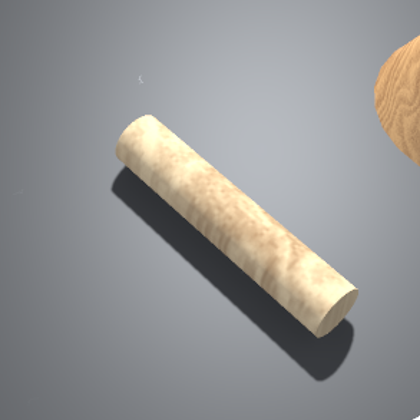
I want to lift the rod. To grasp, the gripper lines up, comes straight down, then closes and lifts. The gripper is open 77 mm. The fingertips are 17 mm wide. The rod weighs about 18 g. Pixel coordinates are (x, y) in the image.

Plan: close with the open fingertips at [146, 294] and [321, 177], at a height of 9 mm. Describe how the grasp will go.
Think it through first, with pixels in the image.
Way in: clear.
The fingers overlap it by 11 mm from their tips.
Width at the pads: 20 mm
Once gripped, the pads press on it head-on.
Weight: about 18 g
Center of mass: [230, 219], 6 mm horizontally from the middle of where it's gripped
The pads can hold that.
Answer: It's held firmly, and lifts cleanly.
